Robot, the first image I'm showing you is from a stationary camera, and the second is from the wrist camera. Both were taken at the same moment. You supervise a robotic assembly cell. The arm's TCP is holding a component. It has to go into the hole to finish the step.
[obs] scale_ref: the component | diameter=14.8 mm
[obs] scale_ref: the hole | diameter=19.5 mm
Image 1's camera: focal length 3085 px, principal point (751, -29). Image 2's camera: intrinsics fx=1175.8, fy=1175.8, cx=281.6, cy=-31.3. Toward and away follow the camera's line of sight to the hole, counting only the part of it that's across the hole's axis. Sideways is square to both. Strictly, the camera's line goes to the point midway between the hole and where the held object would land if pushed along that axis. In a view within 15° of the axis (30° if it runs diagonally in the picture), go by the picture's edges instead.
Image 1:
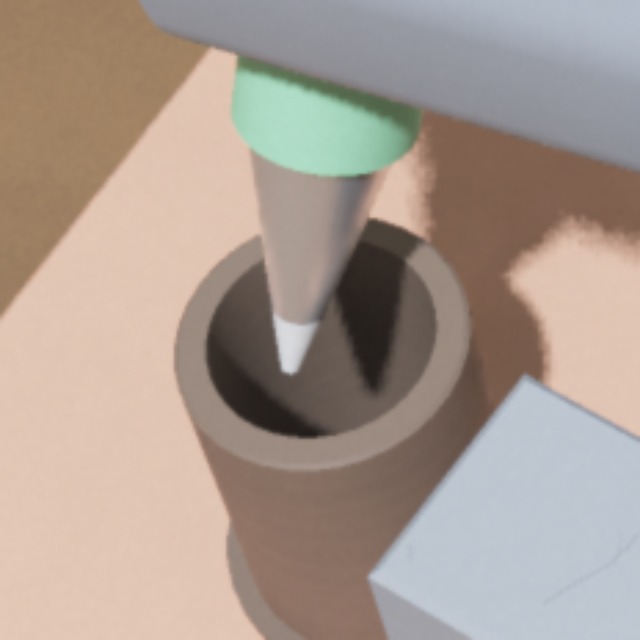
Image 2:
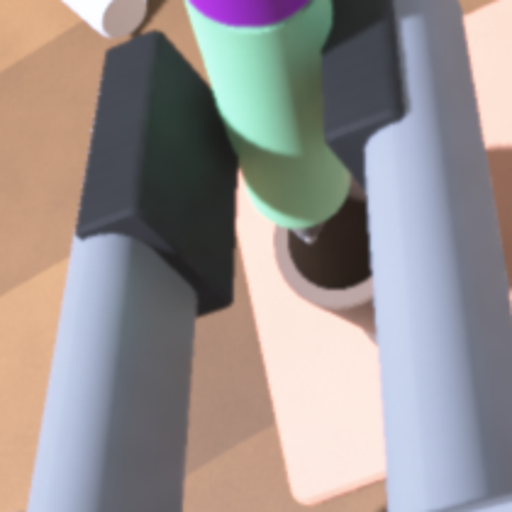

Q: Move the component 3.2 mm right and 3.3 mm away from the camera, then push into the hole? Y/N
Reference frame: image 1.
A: No. Swing the component's back end 20° left and 13° toward the camera, pivoting on its leading end. Then make that move, and guide it straight in.
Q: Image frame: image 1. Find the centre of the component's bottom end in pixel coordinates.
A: (290, 367)
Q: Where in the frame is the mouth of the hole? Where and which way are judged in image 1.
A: (321, 336)
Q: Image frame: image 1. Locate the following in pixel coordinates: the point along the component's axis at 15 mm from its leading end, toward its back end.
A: (310, 225)
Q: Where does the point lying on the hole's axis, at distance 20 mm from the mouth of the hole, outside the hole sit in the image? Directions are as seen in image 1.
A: (278, 202)
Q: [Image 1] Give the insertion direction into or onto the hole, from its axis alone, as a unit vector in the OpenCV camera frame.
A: [0.06, 0.62, 0.78]
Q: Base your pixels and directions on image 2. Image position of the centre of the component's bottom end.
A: (310, 238)
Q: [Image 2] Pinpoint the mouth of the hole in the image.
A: (341, 228)
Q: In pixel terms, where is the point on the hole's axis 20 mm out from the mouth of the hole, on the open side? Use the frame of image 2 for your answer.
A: (281, 191)
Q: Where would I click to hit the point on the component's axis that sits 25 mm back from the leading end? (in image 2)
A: (298, 179)
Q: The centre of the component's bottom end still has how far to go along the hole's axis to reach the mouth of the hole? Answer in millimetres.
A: 2.1 mm
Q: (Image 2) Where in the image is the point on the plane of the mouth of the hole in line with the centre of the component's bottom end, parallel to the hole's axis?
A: (316, 241)
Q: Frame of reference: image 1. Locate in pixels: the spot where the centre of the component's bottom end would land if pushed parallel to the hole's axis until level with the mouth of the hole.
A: (295, 380)
